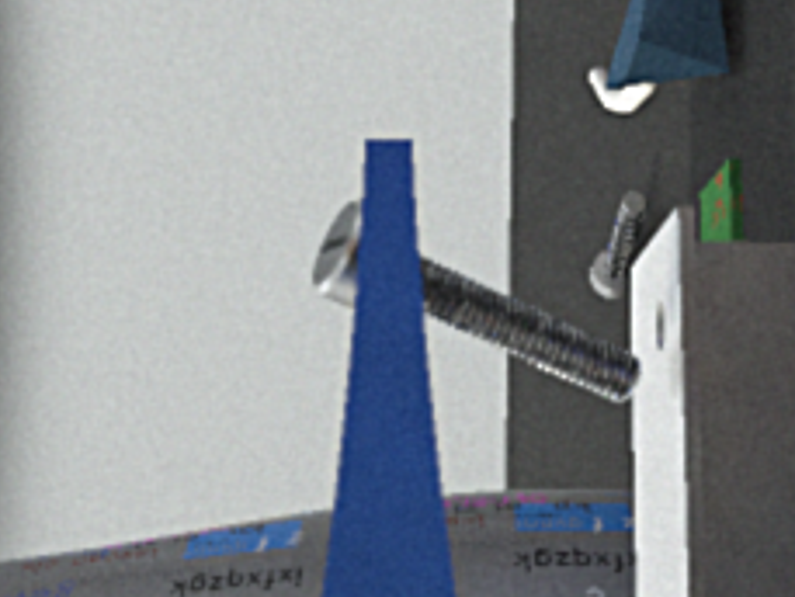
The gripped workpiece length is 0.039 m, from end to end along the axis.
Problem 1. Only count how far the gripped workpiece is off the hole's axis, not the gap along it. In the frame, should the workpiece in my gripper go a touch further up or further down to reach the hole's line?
up

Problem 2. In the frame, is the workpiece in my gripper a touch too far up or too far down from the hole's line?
down

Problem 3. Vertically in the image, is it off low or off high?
Low

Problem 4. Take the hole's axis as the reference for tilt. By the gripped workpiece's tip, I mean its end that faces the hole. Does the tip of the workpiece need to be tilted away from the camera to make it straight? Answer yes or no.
no

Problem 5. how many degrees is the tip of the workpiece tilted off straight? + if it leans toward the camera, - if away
-22°

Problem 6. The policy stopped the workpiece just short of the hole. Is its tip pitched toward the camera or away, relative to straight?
Its tip is pitched away from the camera.

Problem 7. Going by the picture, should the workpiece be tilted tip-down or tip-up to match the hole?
tip-up

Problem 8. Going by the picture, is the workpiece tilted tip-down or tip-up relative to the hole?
tip-down
